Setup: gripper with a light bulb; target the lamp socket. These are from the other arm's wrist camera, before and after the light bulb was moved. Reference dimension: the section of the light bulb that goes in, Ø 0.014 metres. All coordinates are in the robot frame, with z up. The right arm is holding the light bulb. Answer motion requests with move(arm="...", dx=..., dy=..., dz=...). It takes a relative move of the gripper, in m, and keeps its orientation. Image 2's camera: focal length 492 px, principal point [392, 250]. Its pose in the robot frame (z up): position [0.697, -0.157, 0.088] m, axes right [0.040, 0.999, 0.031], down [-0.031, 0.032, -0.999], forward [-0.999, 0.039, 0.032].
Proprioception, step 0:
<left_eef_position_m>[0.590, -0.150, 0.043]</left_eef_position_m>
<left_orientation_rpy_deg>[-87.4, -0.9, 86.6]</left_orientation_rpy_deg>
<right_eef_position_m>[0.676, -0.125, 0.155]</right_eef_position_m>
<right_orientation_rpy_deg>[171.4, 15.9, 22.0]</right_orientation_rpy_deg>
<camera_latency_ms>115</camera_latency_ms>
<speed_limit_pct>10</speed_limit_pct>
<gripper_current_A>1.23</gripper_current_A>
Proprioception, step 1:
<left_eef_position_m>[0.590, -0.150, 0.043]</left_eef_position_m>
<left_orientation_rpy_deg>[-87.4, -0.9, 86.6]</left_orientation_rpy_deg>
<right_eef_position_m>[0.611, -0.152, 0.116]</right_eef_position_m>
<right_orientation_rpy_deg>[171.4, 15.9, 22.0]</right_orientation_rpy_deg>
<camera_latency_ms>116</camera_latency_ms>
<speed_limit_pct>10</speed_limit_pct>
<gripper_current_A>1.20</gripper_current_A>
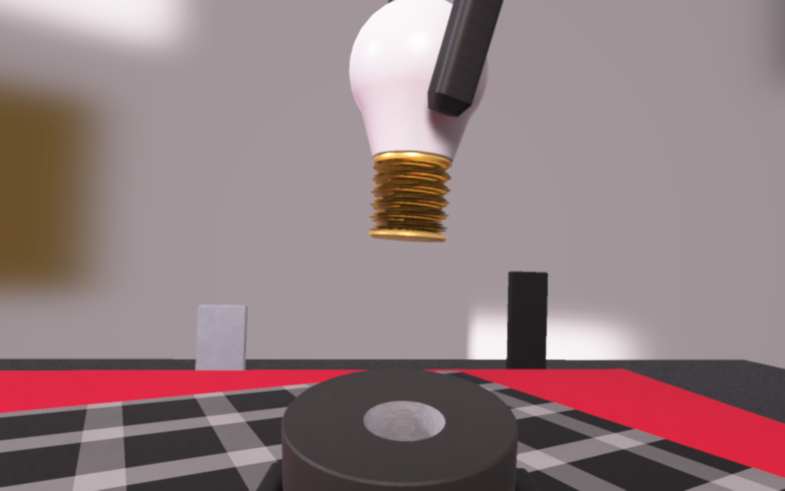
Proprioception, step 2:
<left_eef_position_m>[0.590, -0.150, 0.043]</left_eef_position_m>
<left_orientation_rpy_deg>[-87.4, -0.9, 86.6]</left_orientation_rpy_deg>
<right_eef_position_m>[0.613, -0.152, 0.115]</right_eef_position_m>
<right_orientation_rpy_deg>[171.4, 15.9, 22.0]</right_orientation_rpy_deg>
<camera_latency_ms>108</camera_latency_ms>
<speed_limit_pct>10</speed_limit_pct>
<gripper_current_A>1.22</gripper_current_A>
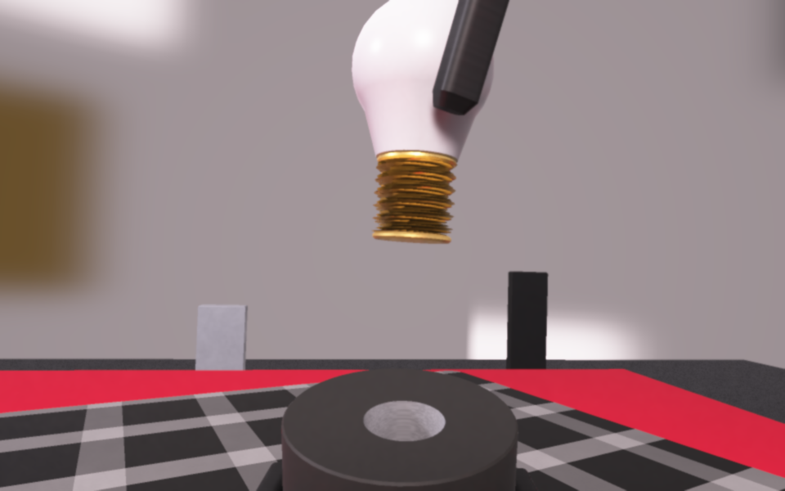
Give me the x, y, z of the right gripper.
[0.613, -0.152, 0.115]
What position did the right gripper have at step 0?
[0.676, -0.125, 0.155]
